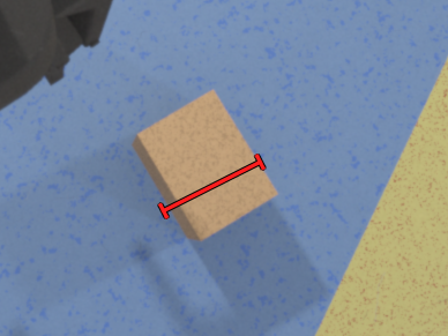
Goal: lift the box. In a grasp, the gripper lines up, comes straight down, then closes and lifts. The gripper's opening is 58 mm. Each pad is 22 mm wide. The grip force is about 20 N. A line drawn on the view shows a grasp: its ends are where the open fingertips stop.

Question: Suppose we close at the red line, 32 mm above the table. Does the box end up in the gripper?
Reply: Yes.
